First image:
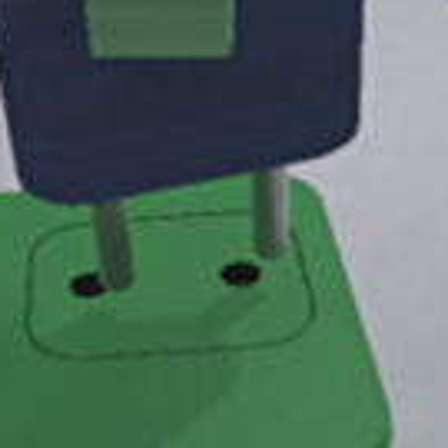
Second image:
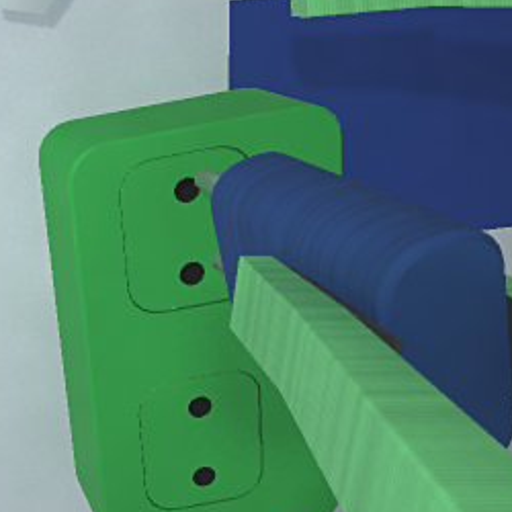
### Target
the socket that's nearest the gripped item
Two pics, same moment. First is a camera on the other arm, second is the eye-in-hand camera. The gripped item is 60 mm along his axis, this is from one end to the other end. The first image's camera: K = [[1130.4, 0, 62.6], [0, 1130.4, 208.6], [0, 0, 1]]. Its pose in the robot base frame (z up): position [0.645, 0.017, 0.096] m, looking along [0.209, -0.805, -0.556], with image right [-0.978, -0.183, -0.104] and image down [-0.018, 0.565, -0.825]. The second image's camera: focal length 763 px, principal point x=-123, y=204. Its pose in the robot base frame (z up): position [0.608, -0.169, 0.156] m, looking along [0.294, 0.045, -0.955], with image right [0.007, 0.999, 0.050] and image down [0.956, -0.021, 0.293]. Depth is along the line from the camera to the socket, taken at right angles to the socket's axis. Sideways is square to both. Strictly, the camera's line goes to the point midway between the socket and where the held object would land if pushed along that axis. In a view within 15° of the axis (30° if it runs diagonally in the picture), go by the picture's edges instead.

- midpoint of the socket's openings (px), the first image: x=164, y=279
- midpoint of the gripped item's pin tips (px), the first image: x=194, y=267
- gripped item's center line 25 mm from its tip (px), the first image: x=181, y=92
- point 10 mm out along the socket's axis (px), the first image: x=160, y=214
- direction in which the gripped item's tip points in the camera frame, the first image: [0.13, 0.79, 0.60]
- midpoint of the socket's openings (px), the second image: x=189, y=232
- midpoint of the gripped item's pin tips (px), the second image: x=212, y=219
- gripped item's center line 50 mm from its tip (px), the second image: x=397, y=333
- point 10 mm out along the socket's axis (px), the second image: x=211, y=249
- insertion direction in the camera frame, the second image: [-0.05, -0.29, 0.95]
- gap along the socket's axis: 4.0 mm
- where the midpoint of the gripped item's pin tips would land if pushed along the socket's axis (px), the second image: x=203, y=213
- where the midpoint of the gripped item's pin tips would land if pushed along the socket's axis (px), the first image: x=196, y=292
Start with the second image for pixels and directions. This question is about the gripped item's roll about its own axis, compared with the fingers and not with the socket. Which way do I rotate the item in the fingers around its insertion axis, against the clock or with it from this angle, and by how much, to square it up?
With the clock, 19°
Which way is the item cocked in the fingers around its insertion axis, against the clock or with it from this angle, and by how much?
Against the clock, 19°
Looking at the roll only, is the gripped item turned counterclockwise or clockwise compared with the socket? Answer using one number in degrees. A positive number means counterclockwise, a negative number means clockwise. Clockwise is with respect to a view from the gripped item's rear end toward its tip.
9
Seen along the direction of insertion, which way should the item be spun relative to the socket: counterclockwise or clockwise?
It should be spun clockwise.
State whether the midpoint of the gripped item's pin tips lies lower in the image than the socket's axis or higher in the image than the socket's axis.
higher
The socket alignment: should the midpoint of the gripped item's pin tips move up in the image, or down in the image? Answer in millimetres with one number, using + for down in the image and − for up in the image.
4.8
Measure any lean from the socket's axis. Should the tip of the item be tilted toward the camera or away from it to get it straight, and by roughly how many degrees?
Away from the camera, 3°
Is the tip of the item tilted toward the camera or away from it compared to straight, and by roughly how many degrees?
Toward the camera, 3°
